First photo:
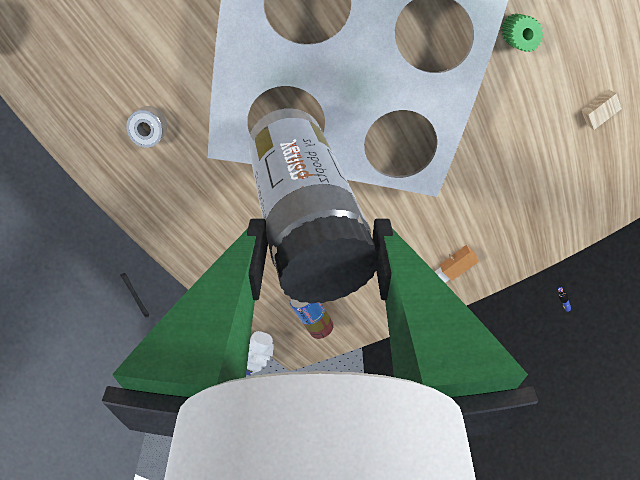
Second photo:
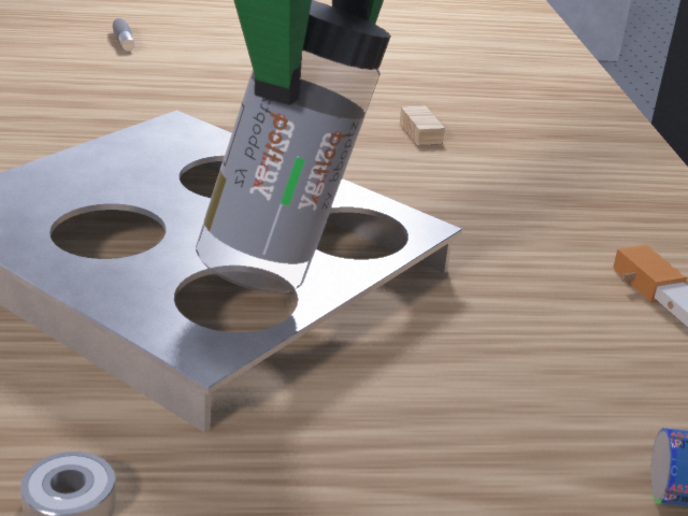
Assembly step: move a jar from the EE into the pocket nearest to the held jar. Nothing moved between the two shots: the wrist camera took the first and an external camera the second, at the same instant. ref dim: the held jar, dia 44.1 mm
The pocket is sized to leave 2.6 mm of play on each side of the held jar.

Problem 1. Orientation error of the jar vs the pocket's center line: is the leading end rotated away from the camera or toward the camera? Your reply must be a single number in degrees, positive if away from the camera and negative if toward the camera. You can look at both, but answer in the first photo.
-5
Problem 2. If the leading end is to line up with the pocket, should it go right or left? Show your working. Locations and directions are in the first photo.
Leading end at (284, 139), pocket at (285, 123)
Gap along the axis ≈ 15.1 mm
Pushed straight in, it lands at (286, 130)
Its miss has a component of 2.7 px right
Scale that way ≈ 1.58 px/mm
Offset = 2.7 / 1.58 = 1.7 mm
So: Left
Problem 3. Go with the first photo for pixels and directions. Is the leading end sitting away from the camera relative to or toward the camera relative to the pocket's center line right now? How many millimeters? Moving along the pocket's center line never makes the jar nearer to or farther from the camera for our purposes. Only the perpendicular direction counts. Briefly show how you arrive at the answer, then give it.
The first photo: leading end at (284, 139), pocket at (285, 123)
The second photo: leading end at (249, 267), pocket at (236, 297)
Let g be the gap along the axis, d the offset away from the first photo's camera, and s the offset to the right in the first photo
s ≈ 1.7 mm
In the first photo it looks 9.8 mm out along the axis: 0.36 g + 0.93 d - 0.01 s = 9.8
In the second photo it looks 11.5 mm out along the axis: 0.84 g - 0.39 d + 0.37 s = 11.5
Solving: g = 15.1 mm, d = 4.7 mm
So: Away, 4.7 mm
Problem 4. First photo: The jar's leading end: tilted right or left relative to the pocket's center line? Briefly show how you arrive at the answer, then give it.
Leading end at (284, 139)
50 mm back along its center line: (302, 191)
If it were straight, that would be at (275, 180)
The difference has a component of 29.5 px right
At about 2.05 px/mm, that's 29.5 / 2.05 = 14.4 mm
Its back end leans asin(14.4 / 50) = 17° that way, so its leading end points left
So: Left
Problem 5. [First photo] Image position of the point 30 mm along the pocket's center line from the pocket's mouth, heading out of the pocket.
(281, 141)
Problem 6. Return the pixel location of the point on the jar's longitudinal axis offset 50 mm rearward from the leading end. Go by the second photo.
(289, 149)
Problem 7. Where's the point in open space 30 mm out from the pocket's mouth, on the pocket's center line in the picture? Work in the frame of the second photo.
(238, 230)
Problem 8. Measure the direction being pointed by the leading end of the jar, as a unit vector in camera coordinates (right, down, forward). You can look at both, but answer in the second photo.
[-0.33, 0.88, 0.34]
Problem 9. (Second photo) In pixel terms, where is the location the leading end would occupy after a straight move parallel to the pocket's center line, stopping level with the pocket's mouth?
(247, 300)
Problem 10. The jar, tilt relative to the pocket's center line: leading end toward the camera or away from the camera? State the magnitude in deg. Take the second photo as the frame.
Toward, 8 deg
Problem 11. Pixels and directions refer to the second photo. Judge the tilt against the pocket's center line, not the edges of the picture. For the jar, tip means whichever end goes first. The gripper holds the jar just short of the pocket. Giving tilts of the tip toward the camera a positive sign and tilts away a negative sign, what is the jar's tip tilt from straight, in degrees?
+8°
